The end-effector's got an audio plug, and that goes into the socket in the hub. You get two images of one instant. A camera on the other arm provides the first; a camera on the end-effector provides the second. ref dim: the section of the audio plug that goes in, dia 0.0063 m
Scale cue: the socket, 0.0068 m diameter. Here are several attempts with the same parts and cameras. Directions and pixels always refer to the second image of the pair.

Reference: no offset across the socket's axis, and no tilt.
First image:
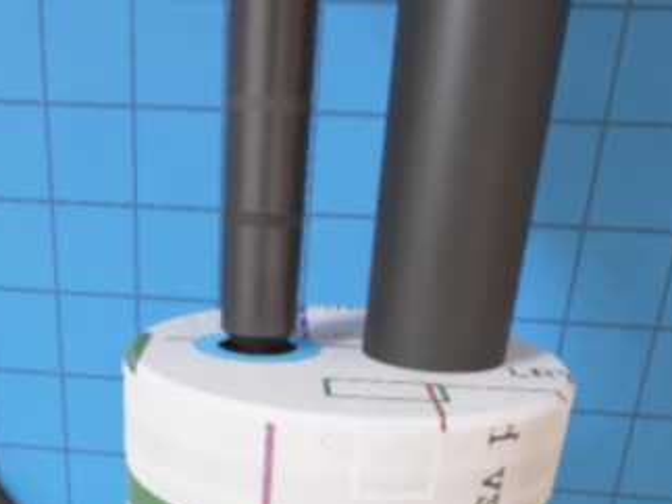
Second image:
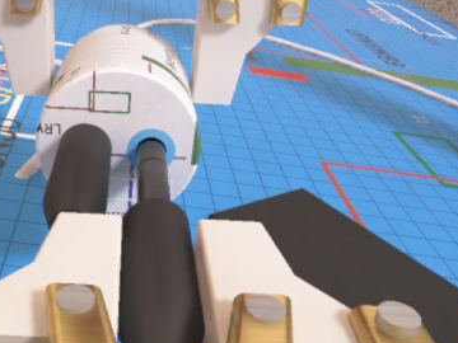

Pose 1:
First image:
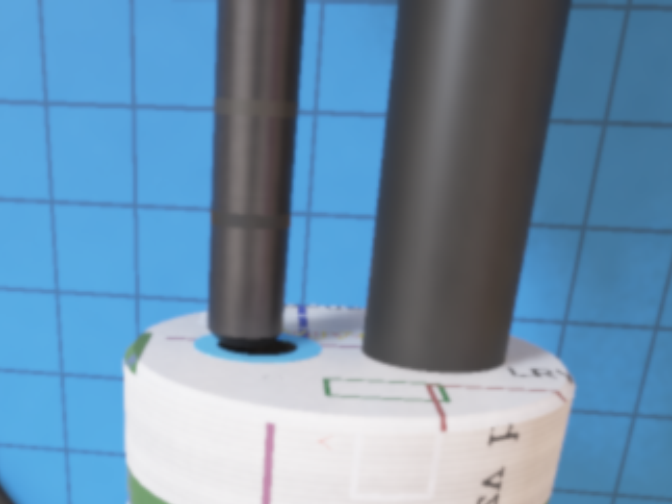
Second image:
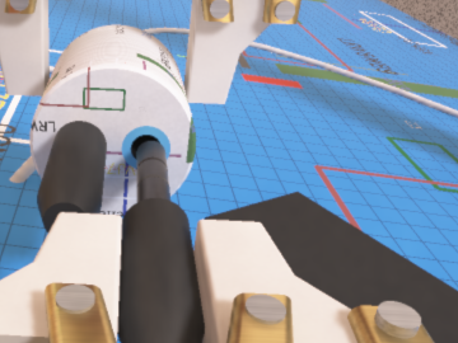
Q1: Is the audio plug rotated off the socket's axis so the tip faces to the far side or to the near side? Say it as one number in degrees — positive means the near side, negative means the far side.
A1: 1
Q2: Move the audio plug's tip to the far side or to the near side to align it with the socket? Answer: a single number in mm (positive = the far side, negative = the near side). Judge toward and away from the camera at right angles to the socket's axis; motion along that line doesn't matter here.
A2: -1
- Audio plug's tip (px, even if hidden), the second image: (151, 152)
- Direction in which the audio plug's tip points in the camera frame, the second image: [0.04, -0.51, 0.86]

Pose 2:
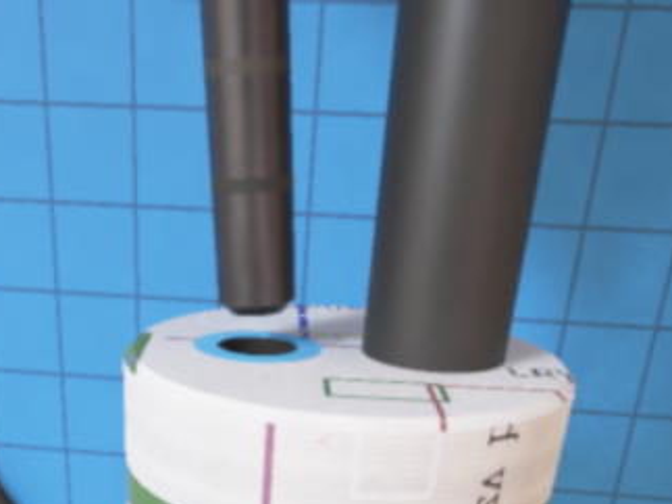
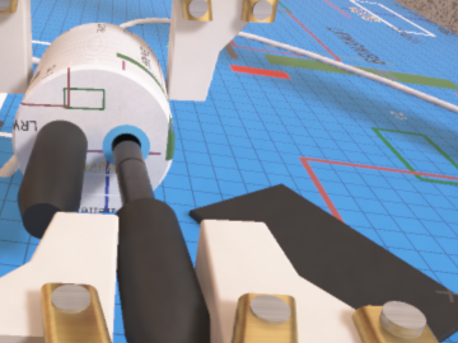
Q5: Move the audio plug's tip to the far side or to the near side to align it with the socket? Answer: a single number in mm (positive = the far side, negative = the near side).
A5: 0
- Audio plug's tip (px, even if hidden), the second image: (126, 152)
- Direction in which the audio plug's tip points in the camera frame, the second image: [-0.07, -0.51, 0.86]

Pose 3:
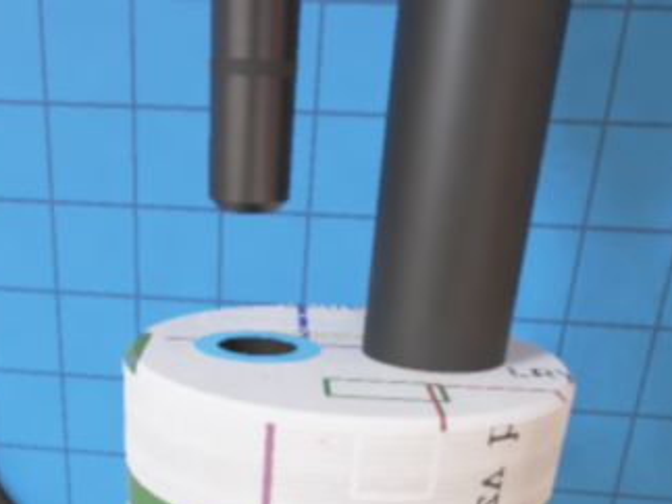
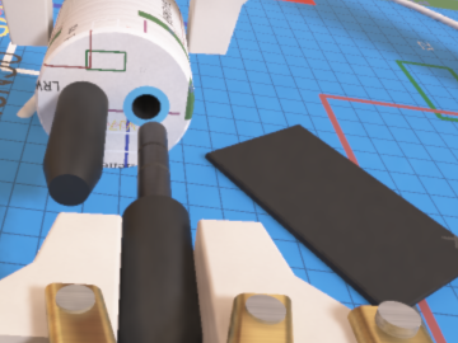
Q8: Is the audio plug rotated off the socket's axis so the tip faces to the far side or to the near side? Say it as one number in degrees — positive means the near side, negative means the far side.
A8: -2
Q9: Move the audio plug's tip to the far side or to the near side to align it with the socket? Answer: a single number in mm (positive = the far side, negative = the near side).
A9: 0
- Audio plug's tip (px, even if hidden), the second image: (152, 131)
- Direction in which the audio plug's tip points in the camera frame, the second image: [0.04, -0.61, 0.79]

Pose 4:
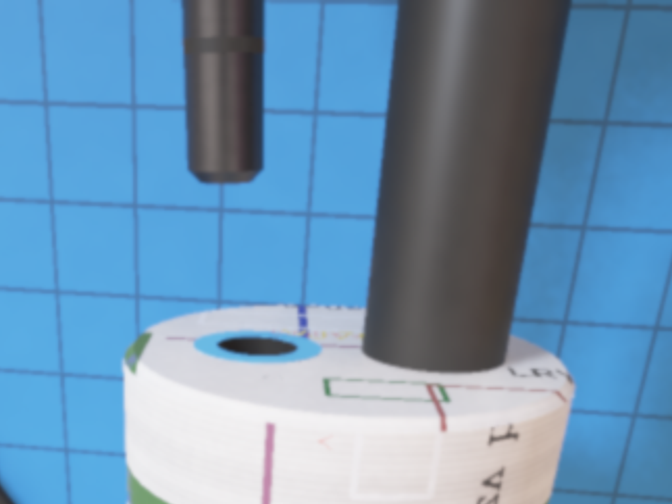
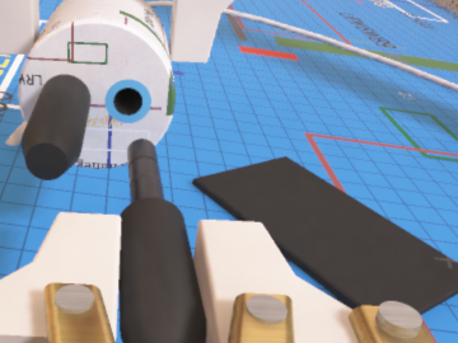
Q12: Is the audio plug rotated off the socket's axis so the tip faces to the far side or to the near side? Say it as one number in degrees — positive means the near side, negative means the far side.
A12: 0
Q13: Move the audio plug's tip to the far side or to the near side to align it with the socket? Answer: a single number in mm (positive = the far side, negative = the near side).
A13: -7
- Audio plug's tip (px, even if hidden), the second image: (141, 150)
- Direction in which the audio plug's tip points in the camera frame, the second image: [0.00, -0.52, 0.85]
